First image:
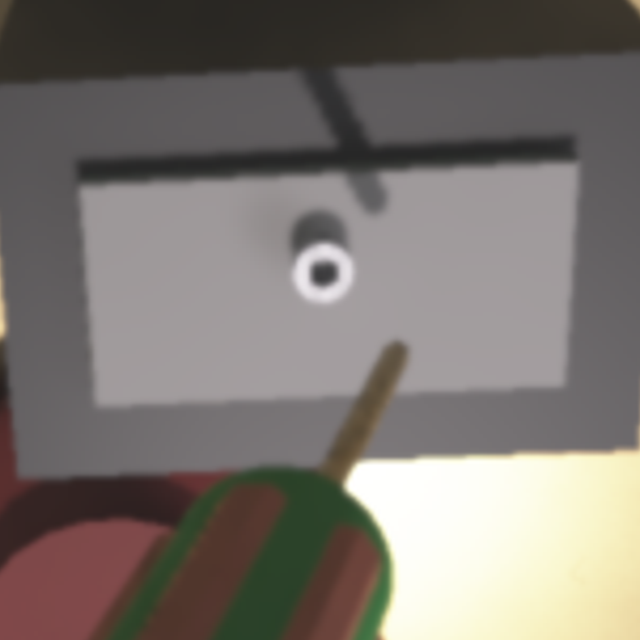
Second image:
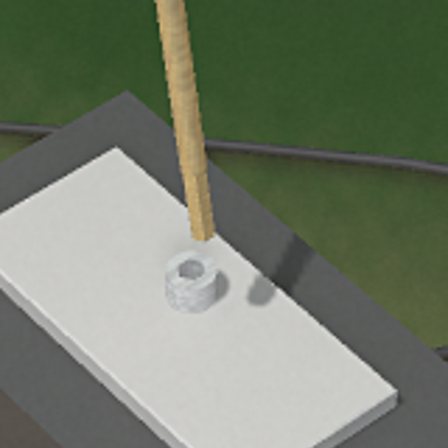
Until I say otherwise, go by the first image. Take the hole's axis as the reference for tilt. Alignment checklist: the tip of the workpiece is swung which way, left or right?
right
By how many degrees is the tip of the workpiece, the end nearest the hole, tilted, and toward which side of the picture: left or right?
13.4° to the right
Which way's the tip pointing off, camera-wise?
Away from the camera.
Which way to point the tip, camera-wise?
Toward the camera.
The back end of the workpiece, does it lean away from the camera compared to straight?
No
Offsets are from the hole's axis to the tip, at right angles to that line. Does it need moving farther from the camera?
No.
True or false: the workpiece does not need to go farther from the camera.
True
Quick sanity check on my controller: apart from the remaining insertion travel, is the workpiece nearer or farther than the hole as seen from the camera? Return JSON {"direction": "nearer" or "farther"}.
{"direction": "farther"}
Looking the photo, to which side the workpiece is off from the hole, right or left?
Right
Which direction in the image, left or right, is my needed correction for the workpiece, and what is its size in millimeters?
Left, 6 mm
